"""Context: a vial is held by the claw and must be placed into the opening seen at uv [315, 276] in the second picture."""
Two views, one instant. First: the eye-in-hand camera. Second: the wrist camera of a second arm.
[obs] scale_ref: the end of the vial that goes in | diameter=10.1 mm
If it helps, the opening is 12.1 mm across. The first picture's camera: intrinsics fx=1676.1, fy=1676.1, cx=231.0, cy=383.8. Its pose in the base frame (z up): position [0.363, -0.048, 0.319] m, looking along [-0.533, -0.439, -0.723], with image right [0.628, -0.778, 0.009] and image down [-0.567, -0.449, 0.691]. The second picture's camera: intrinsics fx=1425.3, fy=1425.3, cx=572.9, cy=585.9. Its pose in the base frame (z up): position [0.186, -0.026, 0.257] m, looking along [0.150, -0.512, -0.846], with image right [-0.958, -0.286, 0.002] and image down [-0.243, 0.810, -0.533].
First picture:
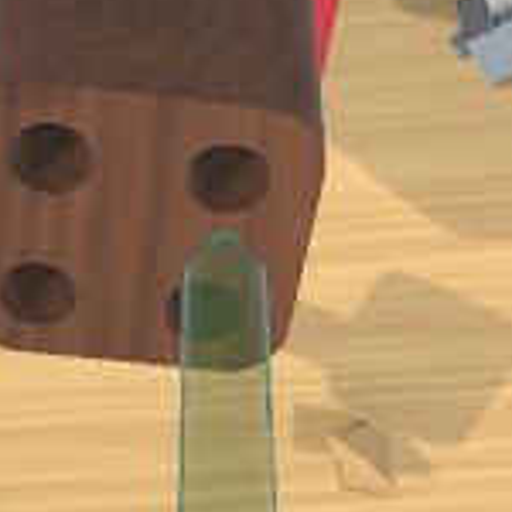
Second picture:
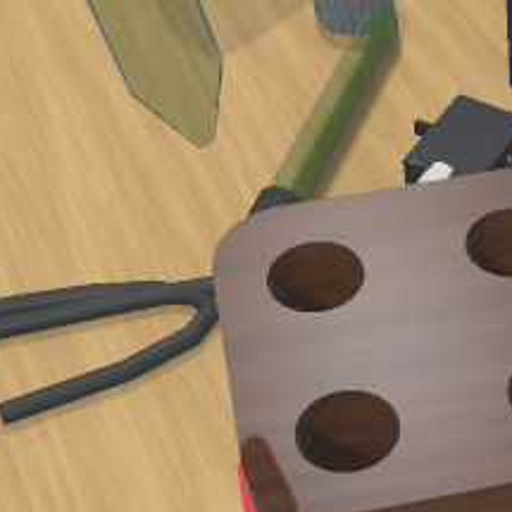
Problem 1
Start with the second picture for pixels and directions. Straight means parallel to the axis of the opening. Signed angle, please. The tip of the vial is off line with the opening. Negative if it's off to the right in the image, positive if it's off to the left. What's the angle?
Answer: -7°
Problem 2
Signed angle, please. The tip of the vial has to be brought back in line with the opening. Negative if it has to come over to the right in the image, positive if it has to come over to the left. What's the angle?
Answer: 7°
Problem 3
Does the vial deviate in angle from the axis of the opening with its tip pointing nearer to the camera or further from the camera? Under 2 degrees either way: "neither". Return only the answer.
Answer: neither
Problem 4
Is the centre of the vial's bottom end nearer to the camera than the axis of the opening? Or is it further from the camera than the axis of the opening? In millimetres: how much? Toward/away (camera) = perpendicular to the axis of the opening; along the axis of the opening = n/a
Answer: 2 mm nearer
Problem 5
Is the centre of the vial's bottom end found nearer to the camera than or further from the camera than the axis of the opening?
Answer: Nearer
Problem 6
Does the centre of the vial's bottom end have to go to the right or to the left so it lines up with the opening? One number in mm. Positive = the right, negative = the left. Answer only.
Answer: 9
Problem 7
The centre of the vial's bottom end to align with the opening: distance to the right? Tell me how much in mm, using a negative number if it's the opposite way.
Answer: 9
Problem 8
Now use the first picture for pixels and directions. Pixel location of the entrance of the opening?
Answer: [228, 179]
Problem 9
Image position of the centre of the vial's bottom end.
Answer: [224, 240]
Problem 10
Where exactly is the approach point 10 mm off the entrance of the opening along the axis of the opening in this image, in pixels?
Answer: [228, 223]
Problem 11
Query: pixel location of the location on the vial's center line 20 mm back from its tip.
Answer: [225, 331]
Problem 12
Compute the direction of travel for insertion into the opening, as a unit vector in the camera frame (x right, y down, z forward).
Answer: [-0.01, -0.69, 0.72]
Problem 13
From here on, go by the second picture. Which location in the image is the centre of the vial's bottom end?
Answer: [203, 139]
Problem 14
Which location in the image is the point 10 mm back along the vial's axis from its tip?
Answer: [171, 64]
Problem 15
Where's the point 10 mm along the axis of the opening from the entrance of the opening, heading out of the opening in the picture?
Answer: [303, 215]
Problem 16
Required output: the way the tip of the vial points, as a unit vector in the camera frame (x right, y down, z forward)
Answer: [0.11, 0.49, 0.86]
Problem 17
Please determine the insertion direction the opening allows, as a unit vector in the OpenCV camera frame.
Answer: [0.00, 0.53, 0.85]
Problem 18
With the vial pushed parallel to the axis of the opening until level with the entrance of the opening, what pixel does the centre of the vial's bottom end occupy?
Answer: [247, 299]
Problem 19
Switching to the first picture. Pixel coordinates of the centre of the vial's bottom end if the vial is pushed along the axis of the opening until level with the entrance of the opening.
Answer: [223, 127]
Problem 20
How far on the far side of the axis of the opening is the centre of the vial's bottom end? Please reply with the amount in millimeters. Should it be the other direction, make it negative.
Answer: -9
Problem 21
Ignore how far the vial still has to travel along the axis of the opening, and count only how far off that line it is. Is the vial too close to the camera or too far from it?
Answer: Too close
